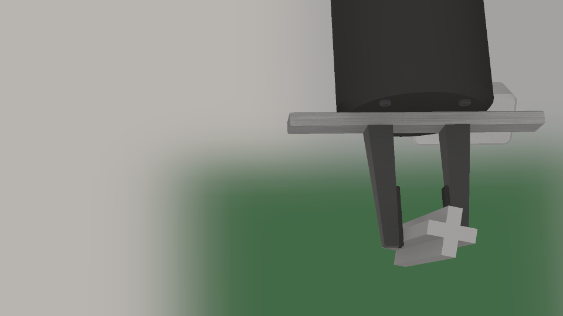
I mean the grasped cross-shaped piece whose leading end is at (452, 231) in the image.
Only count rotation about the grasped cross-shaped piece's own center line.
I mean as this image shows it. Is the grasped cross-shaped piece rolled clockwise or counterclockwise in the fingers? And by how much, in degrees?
clockwise, 12°

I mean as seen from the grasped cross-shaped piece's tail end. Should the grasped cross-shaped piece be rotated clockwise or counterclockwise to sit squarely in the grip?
clockwise

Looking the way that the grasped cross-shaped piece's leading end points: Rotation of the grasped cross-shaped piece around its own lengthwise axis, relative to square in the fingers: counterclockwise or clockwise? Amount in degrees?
counterclockwise, 12°

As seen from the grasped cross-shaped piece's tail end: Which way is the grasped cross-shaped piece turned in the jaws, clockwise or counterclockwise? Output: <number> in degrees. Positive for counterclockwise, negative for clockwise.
12
